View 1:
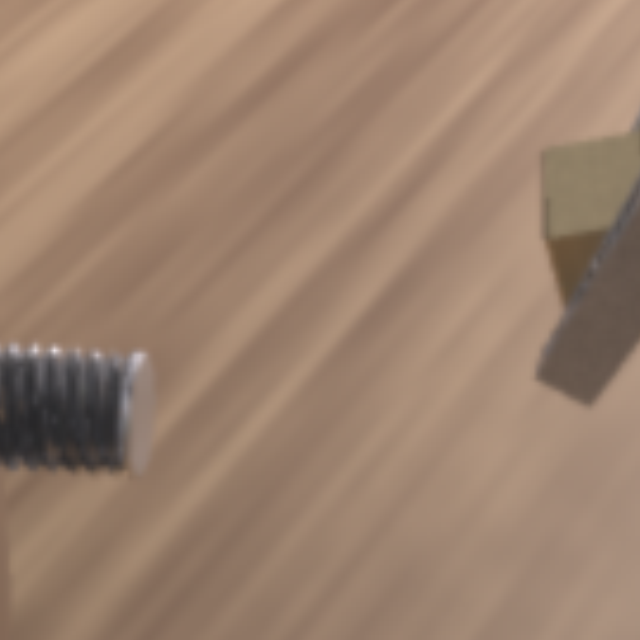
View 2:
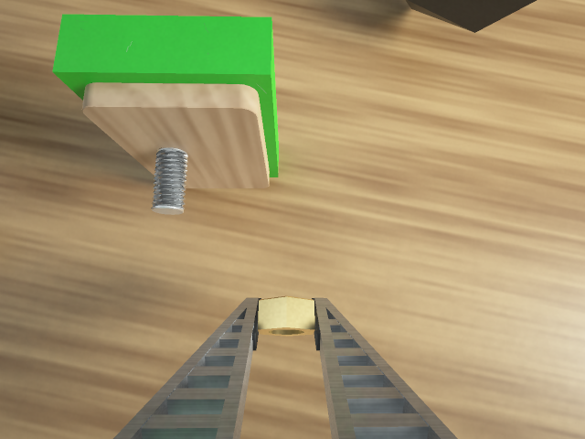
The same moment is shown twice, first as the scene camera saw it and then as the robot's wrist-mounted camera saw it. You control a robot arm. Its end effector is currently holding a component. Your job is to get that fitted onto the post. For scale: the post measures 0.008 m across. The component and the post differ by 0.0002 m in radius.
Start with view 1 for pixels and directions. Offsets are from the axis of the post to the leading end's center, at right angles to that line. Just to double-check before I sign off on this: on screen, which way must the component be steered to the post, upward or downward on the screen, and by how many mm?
Downward, 12.1 mm
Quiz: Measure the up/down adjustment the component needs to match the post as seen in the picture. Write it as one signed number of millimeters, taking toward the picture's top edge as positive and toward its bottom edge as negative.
-12.1 mm
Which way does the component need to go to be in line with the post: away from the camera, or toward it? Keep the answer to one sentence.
It needs to go toward the camera.
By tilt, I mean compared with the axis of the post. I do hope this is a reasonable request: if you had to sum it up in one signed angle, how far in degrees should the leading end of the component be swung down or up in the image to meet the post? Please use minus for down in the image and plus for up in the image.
+13°
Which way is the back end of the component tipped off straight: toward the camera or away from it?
The back end is tipped toward the camera.
